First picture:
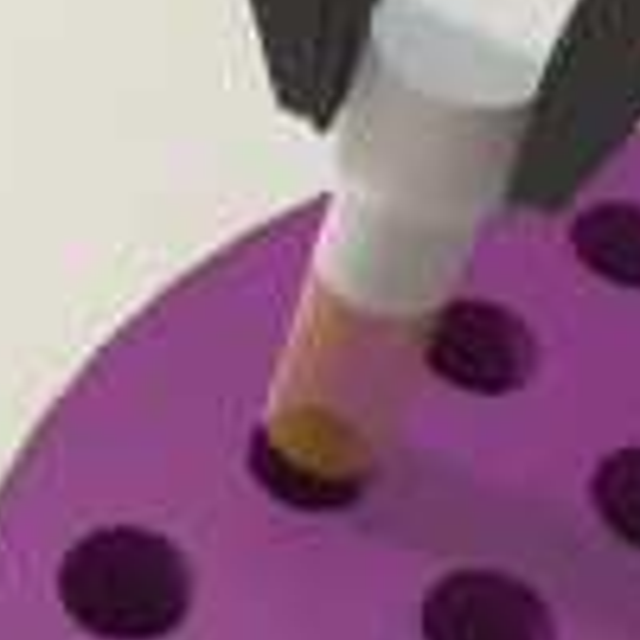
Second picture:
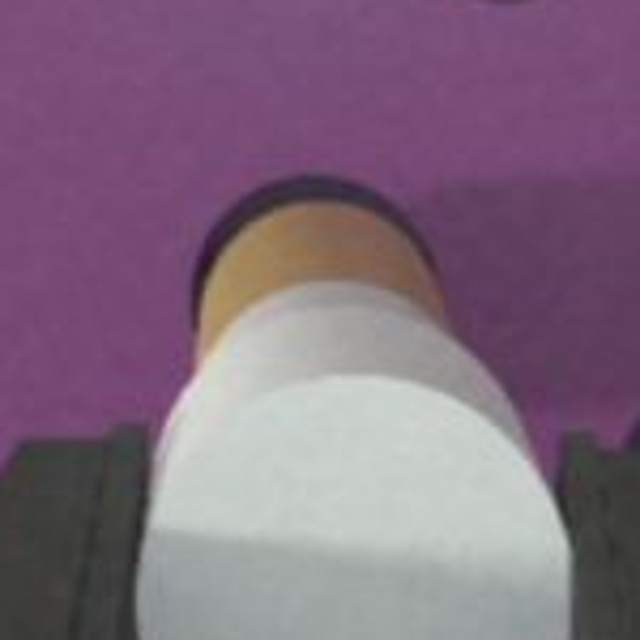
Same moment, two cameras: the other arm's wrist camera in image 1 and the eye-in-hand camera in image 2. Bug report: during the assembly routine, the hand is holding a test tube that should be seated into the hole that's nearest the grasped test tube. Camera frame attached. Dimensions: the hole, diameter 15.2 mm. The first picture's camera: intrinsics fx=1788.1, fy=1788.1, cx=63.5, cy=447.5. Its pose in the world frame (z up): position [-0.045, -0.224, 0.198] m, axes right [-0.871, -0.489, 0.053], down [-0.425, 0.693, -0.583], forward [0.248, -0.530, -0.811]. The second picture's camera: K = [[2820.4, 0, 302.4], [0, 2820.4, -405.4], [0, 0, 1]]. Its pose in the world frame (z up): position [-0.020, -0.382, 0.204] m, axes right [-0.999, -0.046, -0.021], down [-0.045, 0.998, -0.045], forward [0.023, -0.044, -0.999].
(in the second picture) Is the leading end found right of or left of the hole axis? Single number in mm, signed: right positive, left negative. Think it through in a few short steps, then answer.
Leading end at (320, 320), hole at (314, 300)
Gap along the axis ≈ 5.9 mm
Pushed straight in, it lands at (322, 299)
Its miss has a component of 7.6 px right
Scale that way ≈ 16.45 px/mm
Offset = 7.6 / 16.45 = 0.5 mm
Answer: 0.5

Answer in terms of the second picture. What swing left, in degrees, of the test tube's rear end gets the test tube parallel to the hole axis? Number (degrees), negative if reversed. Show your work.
Leading end at (320, 320)
50 mm back along its center line: (349, 546)
If it were straight, that would be at (302, 577)
The difference has a component of 46.8 px right
At about 24.37 px/mm, that's 46.8 / 24.37 = 1.9 mm
Its rear end leans asin(1.9 / 50) = 2° that way, so its leading end points left
Answer: 2

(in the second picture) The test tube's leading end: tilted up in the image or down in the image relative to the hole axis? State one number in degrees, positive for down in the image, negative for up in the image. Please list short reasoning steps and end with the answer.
Leading end at (320, 320)
50 mm back along its center line: (349, 546)
If it were straight, that would be at (302, 577)
The difference has a component of 31.4 px up in the image
At about 24.73 px/mm, that's 31.4 / 24.73 = 1.3 mm
Its rear end leans asin(1.3 / 50) = 1° that way, so its leading end points down in the image
Answer: 1
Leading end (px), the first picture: (324, 429)
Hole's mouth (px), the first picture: (312, 458)
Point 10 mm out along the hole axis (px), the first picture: (327, 406)
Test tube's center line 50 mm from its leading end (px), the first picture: (443, 103)
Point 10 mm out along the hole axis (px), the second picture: (311, 335)
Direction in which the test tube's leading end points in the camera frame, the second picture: [-0.02, 0.07, 1.00]
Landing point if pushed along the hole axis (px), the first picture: (315, 459)
